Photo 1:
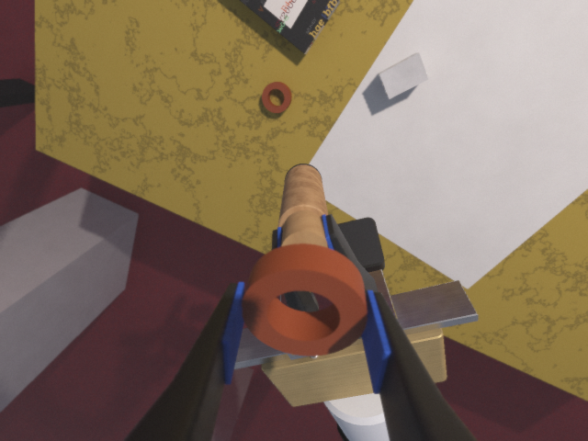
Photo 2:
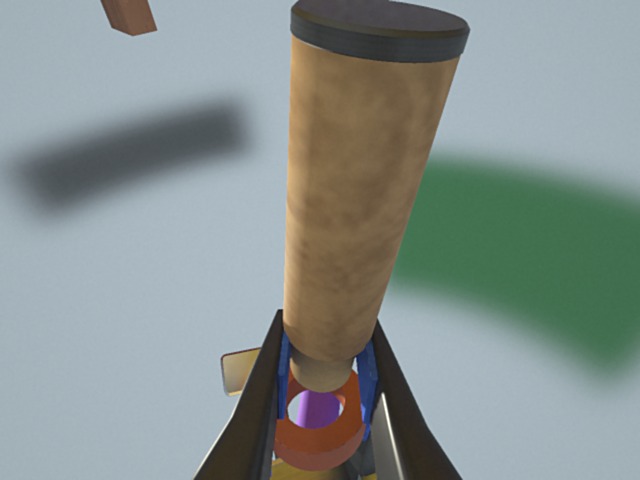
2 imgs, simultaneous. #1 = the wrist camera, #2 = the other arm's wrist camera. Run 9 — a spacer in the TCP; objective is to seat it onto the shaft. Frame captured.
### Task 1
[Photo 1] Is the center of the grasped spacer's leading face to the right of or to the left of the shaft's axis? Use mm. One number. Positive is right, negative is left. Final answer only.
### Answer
+0.3
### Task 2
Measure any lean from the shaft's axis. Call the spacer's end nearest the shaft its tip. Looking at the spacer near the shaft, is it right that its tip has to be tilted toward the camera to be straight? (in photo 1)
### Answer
No
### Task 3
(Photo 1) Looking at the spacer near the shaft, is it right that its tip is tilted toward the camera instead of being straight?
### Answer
Yes
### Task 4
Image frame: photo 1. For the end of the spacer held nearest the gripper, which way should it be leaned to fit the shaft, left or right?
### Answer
right
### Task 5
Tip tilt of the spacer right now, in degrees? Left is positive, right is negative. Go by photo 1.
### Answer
-5°
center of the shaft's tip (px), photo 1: (304, 252)
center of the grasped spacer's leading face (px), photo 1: (305, 288)
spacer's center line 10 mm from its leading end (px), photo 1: (303, 313)
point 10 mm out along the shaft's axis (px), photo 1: (304, 266)
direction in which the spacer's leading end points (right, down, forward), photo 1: [0.11, -0.55, 0.83]
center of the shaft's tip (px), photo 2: (321, 362)
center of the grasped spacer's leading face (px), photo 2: (313, 397)
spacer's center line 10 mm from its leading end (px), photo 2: (314, 414)
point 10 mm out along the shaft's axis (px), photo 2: (318, 379)
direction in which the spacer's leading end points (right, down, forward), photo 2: [-0.04, -0.82, -0.57]
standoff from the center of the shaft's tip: 23.5 mm
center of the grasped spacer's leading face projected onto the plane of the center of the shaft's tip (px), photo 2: (319, 360)
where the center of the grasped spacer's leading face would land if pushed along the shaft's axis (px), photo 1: (305, 250)
